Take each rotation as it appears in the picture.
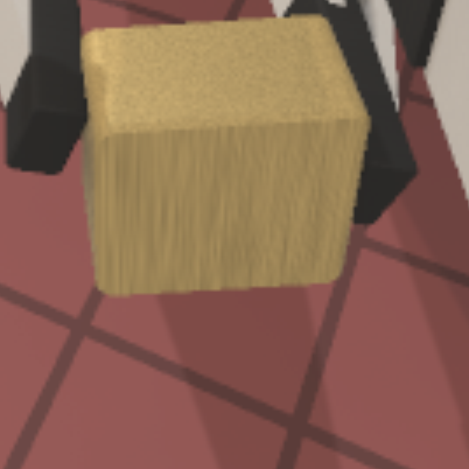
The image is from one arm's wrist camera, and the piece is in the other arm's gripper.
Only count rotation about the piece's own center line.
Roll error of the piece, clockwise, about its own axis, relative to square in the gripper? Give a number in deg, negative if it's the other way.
-18

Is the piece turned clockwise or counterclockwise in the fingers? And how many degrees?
18 degrees counterclockwise
